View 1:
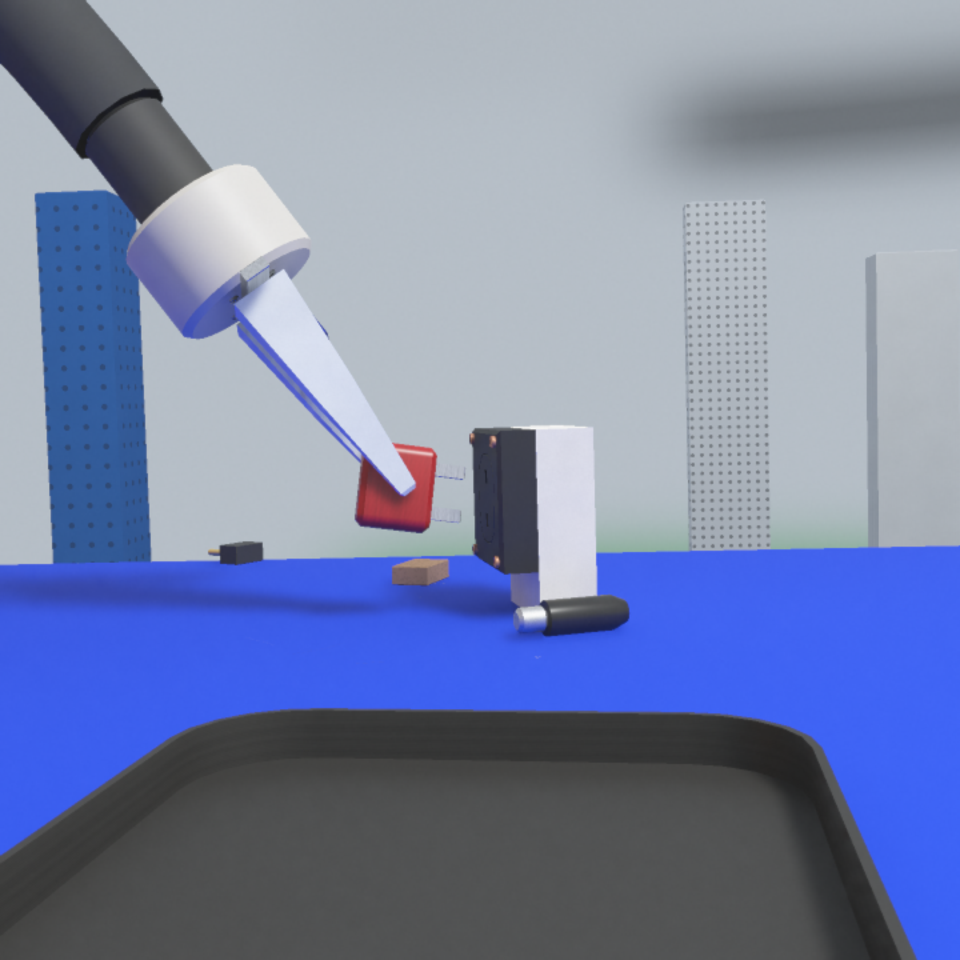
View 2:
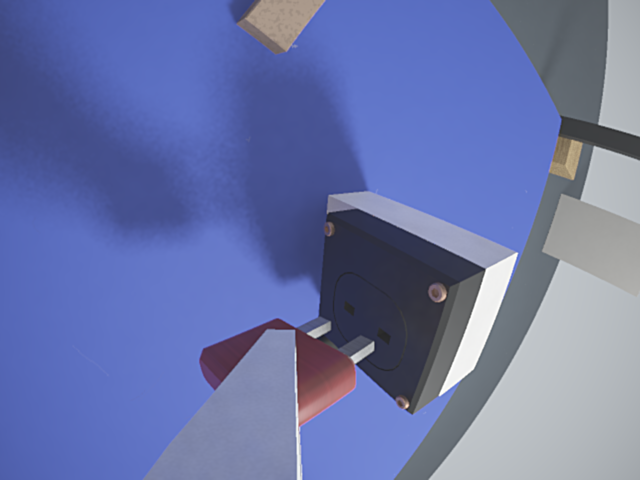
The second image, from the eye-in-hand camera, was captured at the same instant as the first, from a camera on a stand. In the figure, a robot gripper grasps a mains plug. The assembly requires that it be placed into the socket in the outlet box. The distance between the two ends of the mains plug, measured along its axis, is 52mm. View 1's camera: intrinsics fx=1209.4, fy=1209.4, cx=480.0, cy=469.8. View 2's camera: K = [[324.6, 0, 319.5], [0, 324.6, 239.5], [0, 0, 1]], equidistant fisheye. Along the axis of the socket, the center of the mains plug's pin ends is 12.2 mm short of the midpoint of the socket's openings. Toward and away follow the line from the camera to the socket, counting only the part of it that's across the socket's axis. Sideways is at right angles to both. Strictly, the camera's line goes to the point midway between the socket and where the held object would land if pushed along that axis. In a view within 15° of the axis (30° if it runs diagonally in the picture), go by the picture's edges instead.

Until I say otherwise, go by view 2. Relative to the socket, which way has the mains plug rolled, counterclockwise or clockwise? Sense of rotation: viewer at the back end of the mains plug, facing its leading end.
counterclockwise
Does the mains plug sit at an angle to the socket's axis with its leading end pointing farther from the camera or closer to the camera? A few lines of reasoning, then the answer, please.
If it were straight, the mains plug would be seen about 58° from end-on
It's seen about 52° from end-on
Its back end leans 58 - 52 = 6° closer to the camera, so its leading end points farther from the camera
=> farther
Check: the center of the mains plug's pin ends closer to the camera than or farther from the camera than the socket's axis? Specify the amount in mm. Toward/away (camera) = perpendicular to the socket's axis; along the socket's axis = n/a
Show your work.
View 2: leading end at (345, 332), socket at (365, 321)
View 1: leading end at (462, 495), socket at (486, 498)
Let g be the gap along the axis, d the offset away from view 2's camera, and s the offset downward in view 2
s ≈ 0.9 mm
In view 2 it looks 8.6 mm out along the axis: 0.81 g + 0.59 d = 8.6
In view 1 it looks 12.1 mm out along the axis: 0.98 g - 0.14 d - 0.15 s = 12.1
Solving: g = 12.2 mm, d = -2.1 mm
=> closer, 2.1 mm
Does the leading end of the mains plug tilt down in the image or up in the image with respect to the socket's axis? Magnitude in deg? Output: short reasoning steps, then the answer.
Leading end at (345, 332)
20 mm back along its center line: (306, 354)
If it were straight, that would be at (301, 349)
The difference has a component of 6.6 px down in the image
At about 2.81 px/mm, that's 6.6 / 2.81 = 2.3 mm
Its back end leans asin(2.3 / 20) = 7° that way, so its leading end points up in the image
=> up, 7°
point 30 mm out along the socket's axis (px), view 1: (427, 500)
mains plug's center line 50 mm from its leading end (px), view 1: (364, 483)
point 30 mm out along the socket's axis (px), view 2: (303, 345)
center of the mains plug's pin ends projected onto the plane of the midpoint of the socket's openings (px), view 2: (369, 322)
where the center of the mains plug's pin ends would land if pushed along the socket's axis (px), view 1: (486, 493)
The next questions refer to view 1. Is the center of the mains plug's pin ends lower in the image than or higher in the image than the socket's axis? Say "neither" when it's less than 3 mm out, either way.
neither
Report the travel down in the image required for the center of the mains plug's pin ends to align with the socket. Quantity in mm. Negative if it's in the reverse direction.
+2.2
